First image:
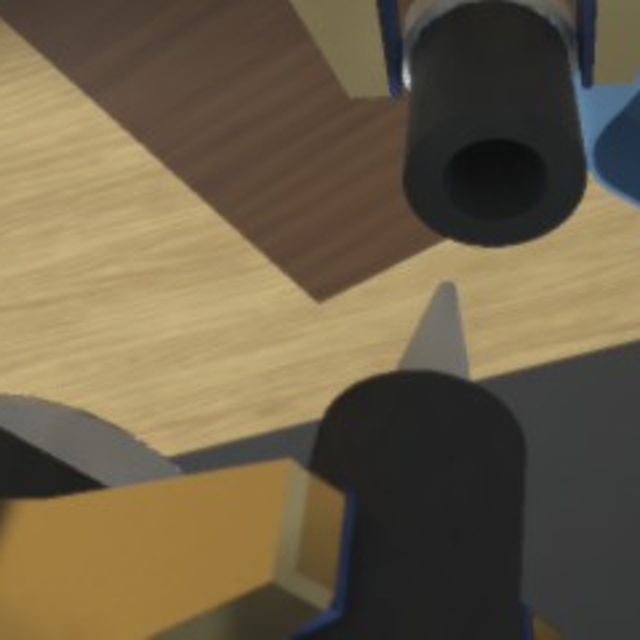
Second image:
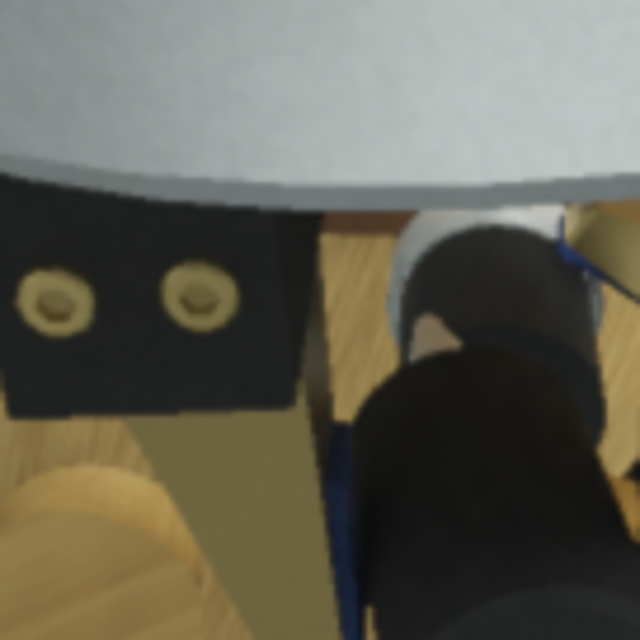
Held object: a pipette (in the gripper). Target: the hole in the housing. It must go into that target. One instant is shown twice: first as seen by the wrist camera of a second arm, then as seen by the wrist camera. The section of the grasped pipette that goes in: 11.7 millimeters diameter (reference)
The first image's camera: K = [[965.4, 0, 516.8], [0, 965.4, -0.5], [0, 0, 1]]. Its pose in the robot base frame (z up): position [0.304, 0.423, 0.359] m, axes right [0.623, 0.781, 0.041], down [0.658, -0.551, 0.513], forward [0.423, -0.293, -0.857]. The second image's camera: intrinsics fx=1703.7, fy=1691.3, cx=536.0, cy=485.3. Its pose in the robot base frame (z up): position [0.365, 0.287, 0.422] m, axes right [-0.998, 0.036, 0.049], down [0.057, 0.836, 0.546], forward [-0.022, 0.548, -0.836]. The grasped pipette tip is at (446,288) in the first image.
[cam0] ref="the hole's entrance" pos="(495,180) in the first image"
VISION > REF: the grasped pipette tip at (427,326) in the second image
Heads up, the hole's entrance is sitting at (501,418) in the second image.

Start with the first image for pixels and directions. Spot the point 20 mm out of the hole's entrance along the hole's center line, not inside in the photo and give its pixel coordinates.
(501,315)
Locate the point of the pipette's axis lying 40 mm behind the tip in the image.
(395,616)
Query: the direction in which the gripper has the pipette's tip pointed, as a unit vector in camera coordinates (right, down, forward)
[0.04, -0.41, 0.91]
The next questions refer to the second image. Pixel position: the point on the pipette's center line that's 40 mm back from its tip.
(500,567)
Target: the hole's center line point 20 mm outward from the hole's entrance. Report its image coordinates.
(506,529)
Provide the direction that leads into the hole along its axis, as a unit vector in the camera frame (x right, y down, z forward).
[-0.04, -0.55, 0.83]
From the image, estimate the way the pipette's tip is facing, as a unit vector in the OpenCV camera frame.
[-0.19, -0.54, 0.82]
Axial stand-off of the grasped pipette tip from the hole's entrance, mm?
4.0 mm
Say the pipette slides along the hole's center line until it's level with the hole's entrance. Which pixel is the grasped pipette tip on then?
(428,307)
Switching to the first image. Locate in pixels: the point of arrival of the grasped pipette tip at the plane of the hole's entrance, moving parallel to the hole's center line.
(447,263)
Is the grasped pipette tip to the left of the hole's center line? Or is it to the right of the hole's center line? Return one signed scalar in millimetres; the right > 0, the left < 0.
-6.0
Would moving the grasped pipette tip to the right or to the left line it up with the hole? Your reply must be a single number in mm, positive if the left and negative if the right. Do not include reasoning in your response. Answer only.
-6.0
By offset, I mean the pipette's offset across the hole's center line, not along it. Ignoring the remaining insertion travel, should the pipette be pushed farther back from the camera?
No.
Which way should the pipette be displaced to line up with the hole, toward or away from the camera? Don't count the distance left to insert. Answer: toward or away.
toward
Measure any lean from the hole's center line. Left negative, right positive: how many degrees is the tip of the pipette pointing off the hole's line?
5°
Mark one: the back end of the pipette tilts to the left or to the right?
left
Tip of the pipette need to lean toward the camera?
Yes
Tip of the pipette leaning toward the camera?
No
